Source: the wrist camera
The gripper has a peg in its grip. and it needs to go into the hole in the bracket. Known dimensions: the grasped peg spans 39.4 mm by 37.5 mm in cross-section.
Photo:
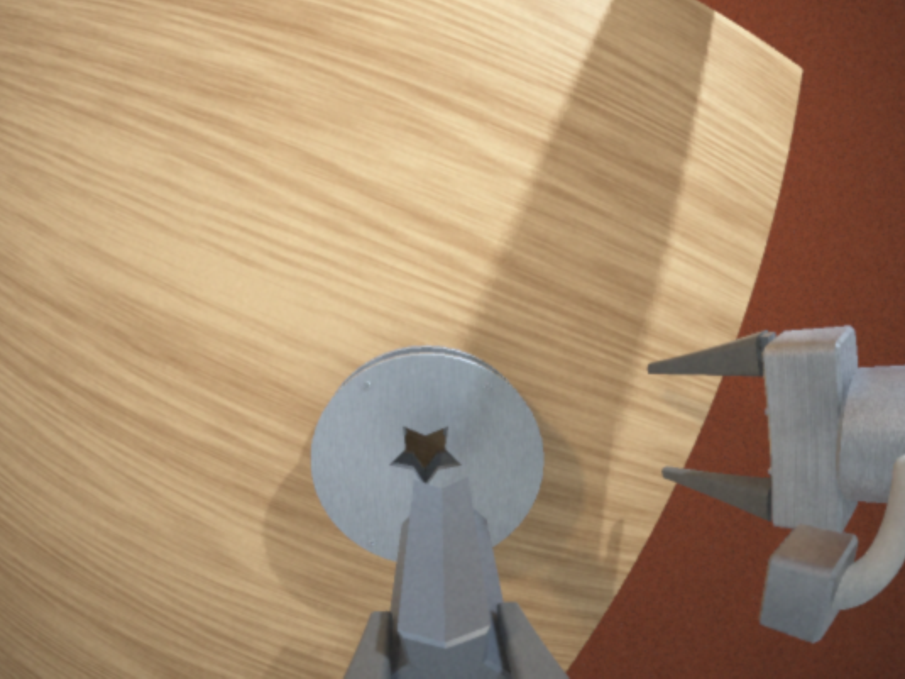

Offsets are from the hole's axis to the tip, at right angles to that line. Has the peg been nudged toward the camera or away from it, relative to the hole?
Away from it
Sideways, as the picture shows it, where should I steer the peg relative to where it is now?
Further left
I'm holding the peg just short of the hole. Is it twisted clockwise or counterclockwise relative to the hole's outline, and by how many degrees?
Counterclockwise, 4 degrees.
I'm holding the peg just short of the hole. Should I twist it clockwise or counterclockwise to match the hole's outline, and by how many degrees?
Clockwise, 4 degrees.
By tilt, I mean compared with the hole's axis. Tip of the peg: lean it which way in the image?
Left
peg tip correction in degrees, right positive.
-2
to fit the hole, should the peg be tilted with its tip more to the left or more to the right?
left
